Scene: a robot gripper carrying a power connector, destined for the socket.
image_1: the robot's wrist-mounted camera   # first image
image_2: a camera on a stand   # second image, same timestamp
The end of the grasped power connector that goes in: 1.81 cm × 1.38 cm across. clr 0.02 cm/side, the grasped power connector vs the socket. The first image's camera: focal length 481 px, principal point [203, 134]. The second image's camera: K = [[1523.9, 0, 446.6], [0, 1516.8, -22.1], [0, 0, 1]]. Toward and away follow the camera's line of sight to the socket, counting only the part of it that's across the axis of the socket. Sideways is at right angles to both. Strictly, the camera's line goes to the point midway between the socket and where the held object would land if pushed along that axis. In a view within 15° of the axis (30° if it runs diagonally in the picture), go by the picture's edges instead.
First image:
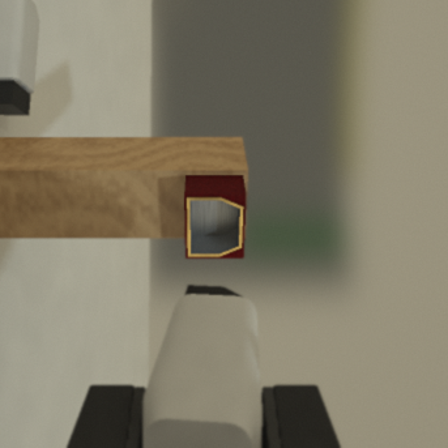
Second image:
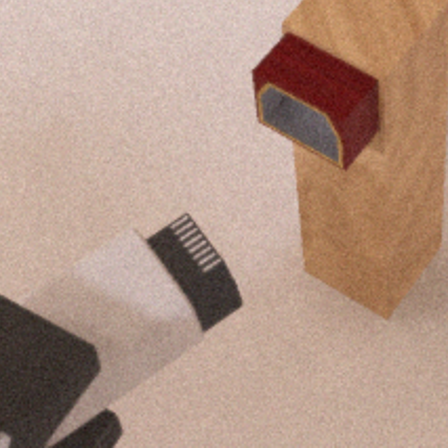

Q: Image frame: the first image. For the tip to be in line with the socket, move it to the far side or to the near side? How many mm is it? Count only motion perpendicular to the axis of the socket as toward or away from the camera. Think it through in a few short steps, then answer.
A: The first image: tip at [217, 324], socket at [214, 227]
The second image: tip at [212, 253], socket at [299, 121]
Let g be the gap along the axis, d the offset away from the first image's camera, and s the offset to the right in the first image
s ≈ -0.3 mm
In the first image it looks 21.7 mm out along the axis: 0.57 g + 0.82 d = 21.7
In the second image it looks 28.6 mm out along the axis: 0.9 g - 0.19 d - 0.39 s = 28.6
Solving: g = 32.5 mm, d = 3.9 mm
So: near side, 3.9 mm

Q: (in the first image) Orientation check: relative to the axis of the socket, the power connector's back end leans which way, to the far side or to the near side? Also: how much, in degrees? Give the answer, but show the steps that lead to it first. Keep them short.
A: If it were straight, the power connector would be seen about 45° from end-on
It's seen about 25° from end-on
Its back end leans 45 - 25 = 20° to the near side, so its tip points to the far side
So: near side, 20°

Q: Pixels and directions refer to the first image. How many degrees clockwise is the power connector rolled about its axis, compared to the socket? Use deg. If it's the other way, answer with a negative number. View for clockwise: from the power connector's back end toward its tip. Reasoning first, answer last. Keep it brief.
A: Across its tip, its midline runs from [187, 322] to [247, 325]
Matched to the socket, that would run from [187, 322] to [247, 325]
So it's rolled about 0°
So: 0

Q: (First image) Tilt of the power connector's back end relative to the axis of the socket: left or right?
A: left

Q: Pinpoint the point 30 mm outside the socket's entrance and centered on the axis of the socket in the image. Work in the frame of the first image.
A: [217, 303]

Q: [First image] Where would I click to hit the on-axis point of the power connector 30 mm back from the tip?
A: [206, 406]

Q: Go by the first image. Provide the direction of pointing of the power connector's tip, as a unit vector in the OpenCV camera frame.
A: [0.09, -0.07, 0.99]

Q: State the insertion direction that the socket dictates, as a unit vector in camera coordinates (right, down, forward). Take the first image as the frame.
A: [0.00, -0.40, 0.92]

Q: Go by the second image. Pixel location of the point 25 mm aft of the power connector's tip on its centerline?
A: [93, 333]

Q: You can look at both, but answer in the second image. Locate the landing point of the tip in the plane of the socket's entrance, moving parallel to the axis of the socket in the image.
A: [315, 131]

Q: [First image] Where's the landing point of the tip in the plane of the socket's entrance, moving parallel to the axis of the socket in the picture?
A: [214, 239]

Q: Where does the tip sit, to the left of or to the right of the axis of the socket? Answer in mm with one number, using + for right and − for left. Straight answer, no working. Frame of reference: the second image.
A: 3.6
